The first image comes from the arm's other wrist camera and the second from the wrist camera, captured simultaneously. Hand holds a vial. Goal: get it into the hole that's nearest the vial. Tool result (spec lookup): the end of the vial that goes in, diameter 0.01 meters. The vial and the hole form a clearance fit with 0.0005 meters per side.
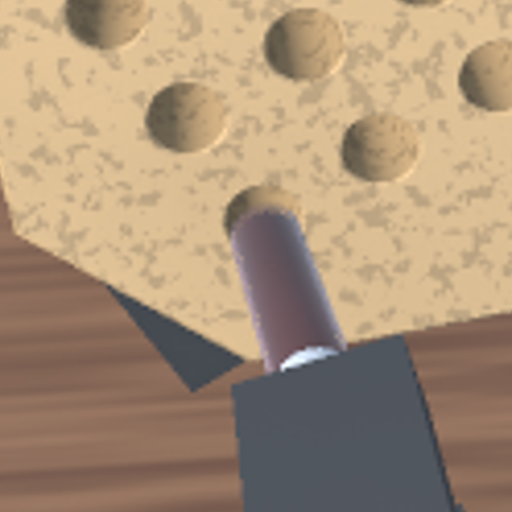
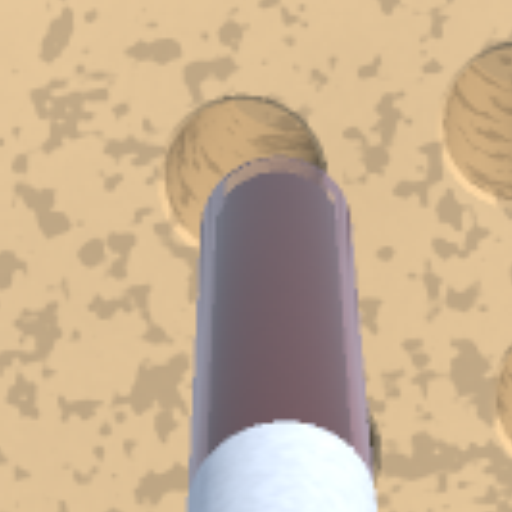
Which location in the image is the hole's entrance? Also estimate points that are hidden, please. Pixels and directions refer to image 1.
[264, 220]
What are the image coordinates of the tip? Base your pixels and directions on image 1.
[265, 234]
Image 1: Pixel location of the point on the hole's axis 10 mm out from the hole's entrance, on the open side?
[270, 261]
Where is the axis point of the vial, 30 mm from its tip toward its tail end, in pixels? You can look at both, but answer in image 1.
[302, 346]
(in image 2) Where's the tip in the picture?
[276, 222]
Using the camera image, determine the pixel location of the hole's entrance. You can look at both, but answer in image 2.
[242, 179]
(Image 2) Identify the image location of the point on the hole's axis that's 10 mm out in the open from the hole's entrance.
[226, 219]
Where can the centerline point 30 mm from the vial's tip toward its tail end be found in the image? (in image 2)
[279, 428]
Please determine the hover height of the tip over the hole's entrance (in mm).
8 mm
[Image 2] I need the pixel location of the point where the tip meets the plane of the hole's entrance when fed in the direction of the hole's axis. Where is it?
[286, 188]
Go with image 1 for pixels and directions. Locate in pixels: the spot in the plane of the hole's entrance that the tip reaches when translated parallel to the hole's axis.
[260, 201]
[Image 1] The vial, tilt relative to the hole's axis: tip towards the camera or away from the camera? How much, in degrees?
away, 7 degrees
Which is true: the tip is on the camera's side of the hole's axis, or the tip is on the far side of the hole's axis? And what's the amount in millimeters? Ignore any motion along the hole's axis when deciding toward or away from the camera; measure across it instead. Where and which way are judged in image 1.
camera's side, 3 mm
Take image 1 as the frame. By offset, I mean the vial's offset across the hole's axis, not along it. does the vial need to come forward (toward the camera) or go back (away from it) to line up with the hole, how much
back, 3 mm
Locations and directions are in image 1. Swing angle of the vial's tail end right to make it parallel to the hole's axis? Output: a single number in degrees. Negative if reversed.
-5
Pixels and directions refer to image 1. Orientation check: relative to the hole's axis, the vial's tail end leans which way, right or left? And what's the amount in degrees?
right, 5 degrees
